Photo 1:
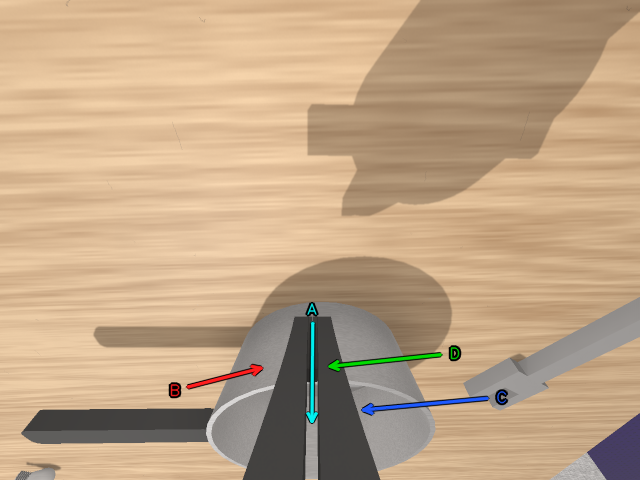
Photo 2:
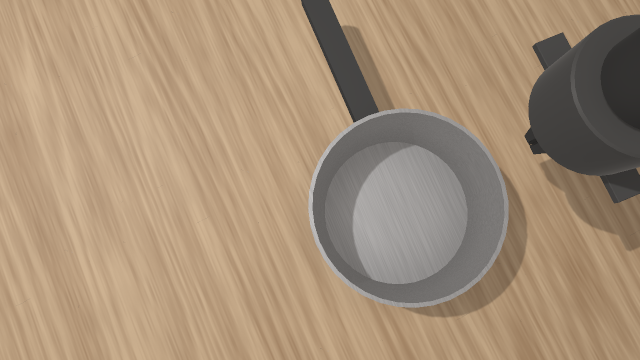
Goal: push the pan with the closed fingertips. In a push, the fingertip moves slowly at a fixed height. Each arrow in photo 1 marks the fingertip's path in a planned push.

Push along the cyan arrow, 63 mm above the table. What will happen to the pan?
It slides along with almost no turn.
